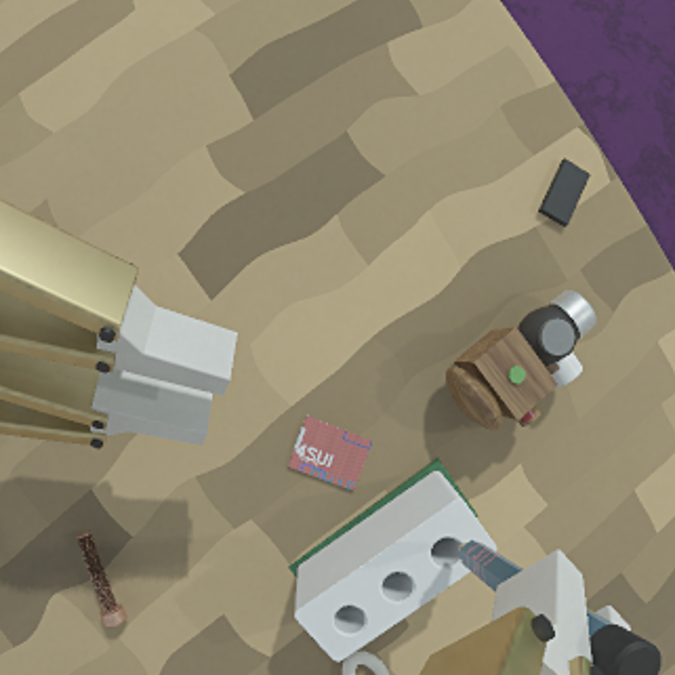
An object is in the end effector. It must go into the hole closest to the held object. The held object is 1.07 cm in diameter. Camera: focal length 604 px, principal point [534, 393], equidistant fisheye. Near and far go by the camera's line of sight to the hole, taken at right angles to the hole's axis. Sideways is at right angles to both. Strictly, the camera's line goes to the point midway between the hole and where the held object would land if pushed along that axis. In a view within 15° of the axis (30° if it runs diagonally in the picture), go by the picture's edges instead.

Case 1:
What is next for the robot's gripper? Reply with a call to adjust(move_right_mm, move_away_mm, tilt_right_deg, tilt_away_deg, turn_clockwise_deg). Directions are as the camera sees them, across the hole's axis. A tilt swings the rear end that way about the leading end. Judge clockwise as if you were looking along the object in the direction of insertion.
adjust(-6.2, 2.2, -6, 7, 0)
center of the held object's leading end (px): [460, 544]
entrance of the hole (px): [447, 553]
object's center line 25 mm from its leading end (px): [478, 557]
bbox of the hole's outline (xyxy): [431, 538, 462, 567]
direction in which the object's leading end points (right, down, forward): [-0.36, 0.05, 0.93]
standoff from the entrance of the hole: 4.6 mm
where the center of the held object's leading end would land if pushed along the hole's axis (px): [457, 540]
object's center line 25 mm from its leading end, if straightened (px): [476, 568]
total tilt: 9 degrees
